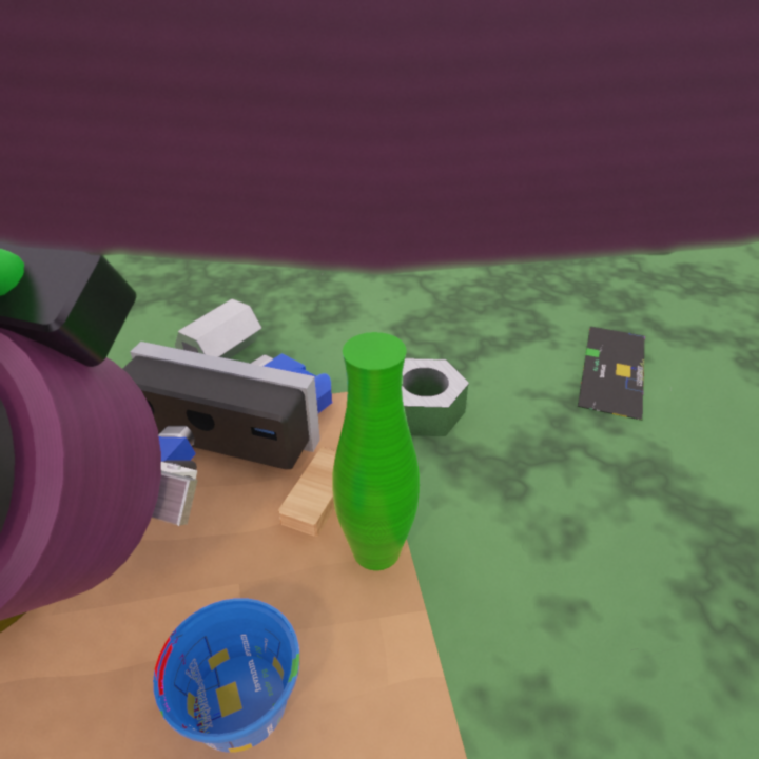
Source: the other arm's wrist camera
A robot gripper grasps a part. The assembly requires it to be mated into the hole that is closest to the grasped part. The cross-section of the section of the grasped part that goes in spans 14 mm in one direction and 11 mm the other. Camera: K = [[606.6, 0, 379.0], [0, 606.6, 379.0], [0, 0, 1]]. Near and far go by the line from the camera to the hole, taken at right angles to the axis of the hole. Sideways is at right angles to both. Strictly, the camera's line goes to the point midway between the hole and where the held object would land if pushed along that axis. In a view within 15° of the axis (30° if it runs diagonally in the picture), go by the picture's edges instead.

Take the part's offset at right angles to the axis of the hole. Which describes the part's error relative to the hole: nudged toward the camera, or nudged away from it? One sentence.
It's nudged toward the camera.
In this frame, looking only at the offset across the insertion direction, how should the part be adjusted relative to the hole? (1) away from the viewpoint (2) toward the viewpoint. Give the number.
1
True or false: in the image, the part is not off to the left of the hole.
False
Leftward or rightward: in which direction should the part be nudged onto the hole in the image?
Rightward
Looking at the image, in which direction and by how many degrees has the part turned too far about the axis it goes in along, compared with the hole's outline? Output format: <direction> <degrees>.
counterclockwise 18
